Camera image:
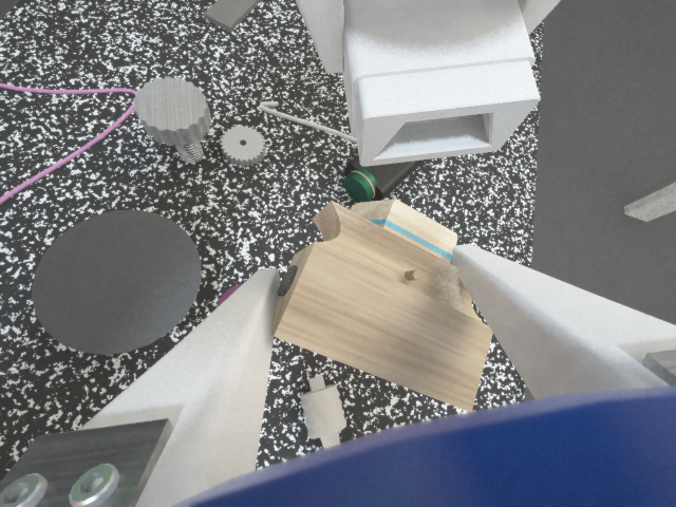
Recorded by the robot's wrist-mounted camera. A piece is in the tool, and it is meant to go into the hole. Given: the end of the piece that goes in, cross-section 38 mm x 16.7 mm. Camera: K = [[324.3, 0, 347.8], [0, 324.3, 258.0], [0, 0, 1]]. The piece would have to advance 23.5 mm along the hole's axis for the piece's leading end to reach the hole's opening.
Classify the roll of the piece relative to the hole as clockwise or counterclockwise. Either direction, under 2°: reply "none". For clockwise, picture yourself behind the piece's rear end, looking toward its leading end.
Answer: Clockwise
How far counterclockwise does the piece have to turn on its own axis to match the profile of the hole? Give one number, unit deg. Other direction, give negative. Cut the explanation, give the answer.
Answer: 21
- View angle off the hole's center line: 60°
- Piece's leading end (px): (413, 222)
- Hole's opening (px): (440, 136)
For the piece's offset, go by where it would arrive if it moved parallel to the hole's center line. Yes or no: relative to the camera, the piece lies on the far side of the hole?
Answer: Yes
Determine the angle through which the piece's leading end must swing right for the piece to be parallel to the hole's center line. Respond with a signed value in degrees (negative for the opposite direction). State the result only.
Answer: -27
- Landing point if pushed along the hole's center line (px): (401, 157)
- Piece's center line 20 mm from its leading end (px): (392, 279)
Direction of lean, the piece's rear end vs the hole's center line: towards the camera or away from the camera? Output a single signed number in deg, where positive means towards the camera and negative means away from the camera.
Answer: 12
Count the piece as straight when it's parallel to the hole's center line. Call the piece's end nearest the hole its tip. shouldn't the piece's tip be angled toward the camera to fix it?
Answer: yes
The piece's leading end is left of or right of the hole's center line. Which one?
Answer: Left
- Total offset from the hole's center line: 14 mm
